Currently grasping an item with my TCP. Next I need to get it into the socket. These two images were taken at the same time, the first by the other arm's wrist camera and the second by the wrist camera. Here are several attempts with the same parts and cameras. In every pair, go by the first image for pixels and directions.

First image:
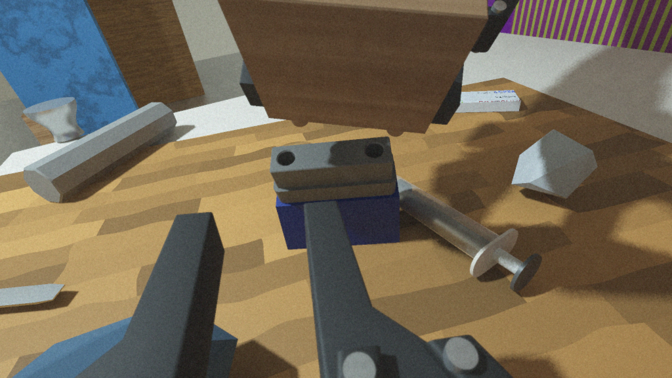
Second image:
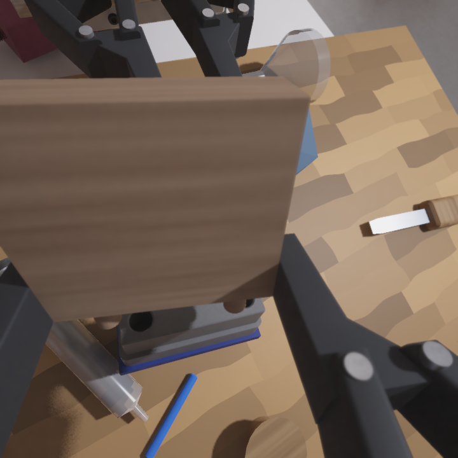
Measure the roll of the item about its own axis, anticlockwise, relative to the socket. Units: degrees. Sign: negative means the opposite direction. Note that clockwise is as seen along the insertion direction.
-9

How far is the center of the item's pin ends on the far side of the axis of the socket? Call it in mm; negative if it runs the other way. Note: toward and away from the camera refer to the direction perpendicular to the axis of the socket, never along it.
3.5

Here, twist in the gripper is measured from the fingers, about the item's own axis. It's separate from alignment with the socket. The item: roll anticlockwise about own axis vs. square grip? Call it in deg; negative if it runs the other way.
0

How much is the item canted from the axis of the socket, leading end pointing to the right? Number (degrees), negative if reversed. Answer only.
-4
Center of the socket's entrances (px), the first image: x=329, y=153
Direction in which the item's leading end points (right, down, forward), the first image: [0.02, 0.29, 0.96]

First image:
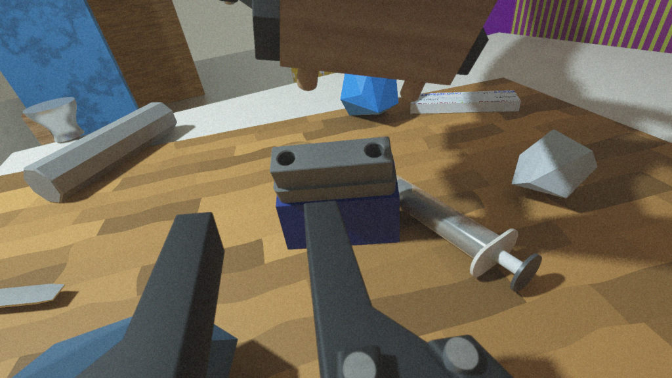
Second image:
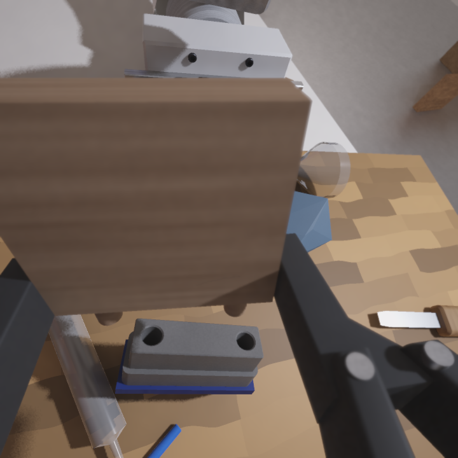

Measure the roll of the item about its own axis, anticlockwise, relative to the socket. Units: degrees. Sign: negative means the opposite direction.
0

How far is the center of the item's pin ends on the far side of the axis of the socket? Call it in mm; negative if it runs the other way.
6.2

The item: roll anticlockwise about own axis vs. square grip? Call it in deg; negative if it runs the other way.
-4

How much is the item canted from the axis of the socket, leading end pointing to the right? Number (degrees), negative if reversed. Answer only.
-15
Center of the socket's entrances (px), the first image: x=329, y=153
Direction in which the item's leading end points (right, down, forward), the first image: [-0.15, 0.53, 0.84]

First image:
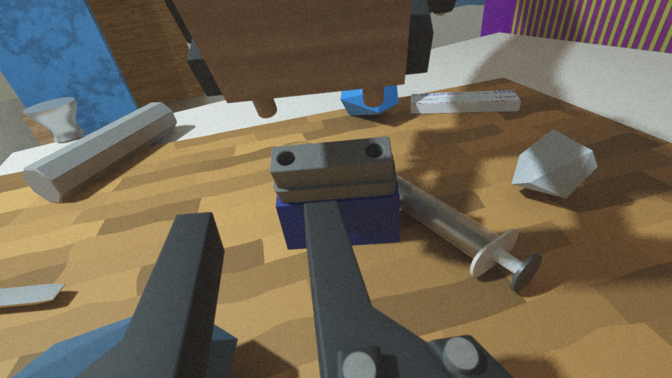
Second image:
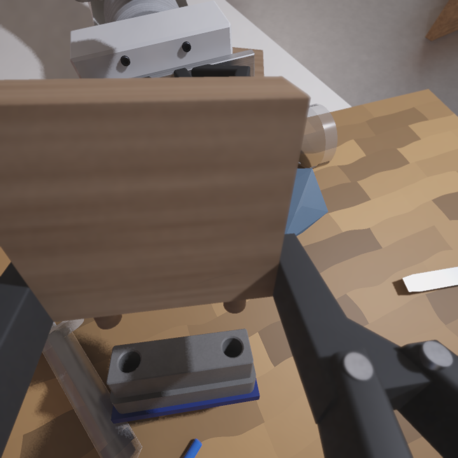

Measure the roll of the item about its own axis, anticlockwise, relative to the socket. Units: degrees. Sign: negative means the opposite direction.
0

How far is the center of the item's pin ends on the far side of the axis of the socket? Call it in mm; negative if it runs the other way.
0.0

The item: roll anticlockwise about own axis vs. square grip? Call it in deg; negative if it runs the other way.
0

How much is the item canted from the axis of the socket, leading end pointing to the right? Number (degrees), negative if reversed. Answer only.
0
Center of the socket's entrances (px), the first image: x=329, y=153
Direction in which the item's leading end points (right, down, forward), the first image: [0.11, 0.52, 0.84]

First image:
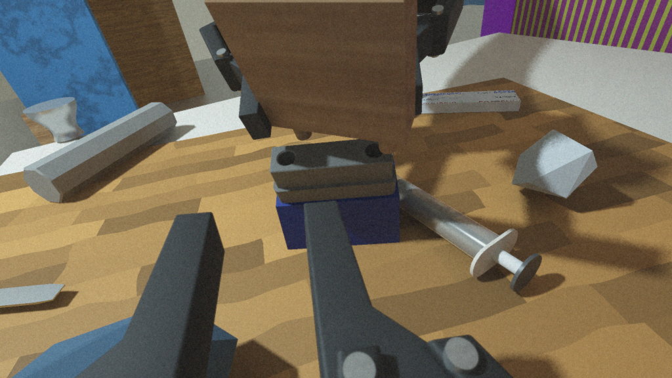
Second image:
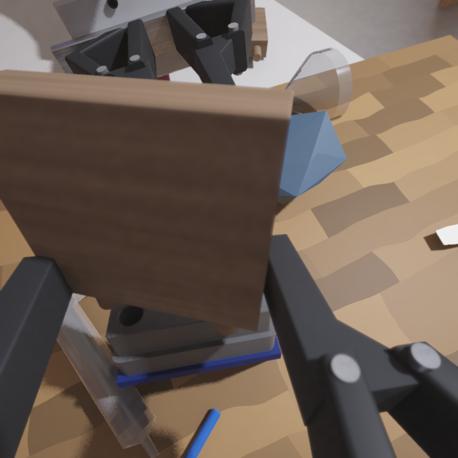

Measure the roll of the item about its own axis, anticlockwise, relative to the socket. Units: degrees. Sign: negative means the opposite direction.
-21

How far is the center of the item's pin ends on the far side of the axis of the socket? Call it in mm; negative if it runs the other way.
3.1

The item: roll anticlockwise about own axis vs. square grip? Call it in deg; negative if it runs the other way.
-21

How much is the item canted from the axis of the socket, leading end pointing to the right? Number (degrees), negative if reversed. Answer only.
4
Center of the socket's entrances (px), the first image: x=329, y=153
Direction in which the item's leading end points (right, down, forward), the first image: [0.19, 0.51, 0.84]

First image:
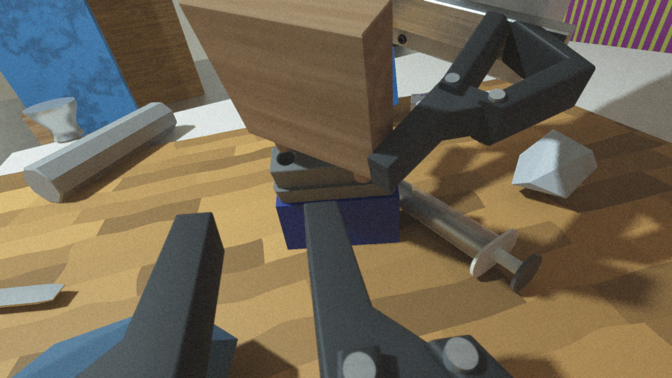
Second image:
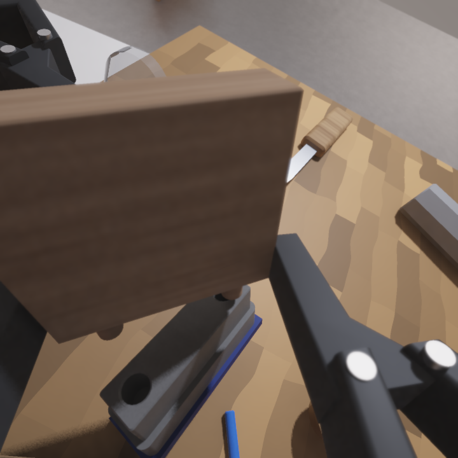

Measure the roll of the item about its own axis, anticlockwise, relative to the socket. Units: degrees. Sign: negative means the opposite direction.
-31

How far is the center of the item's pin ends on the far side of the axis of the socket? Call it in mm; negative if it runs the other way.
-6.0

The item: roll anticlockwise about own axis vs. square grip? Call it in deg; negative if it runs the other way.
12

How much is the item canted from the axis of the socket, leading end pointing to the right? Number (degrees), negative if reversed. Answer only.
2
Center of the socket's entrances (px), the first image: x=329, y=153
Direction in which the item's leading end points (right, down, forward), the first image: [0.15, 0.54, 0.83]
